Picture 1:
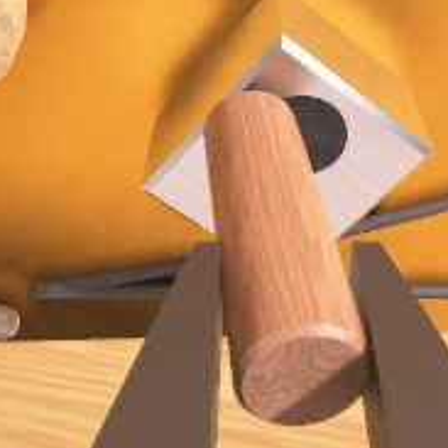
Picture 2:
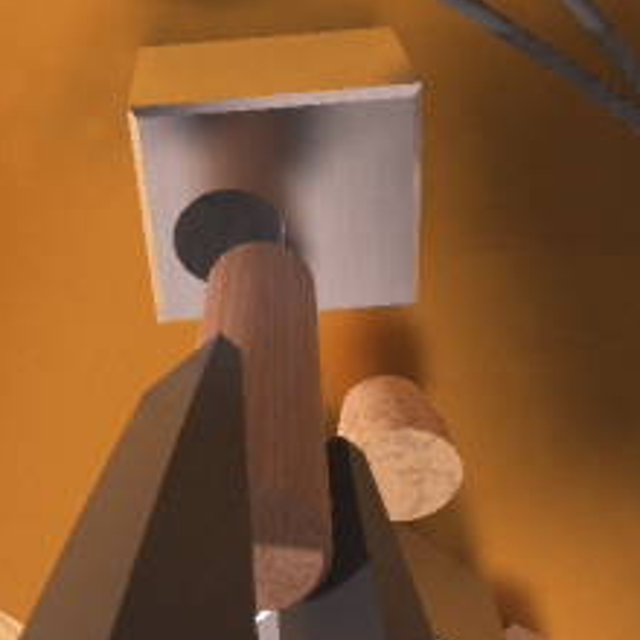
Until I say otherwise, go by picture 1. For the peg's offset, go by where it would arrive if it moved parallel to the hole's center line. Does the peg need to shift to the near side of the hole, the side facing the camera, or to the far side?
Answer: far
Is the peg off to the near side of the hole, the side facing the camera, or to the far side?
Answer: near
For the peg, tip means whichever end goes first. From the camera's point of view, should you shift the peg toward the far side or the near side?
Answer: The far side
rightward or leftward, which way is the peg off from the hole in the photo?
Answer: leftward
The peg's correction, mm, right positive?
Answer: 11.9 mm
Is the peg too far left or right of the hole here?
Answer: left
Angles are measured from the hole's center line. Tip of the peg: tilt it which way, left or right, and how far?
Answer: 7° to the right
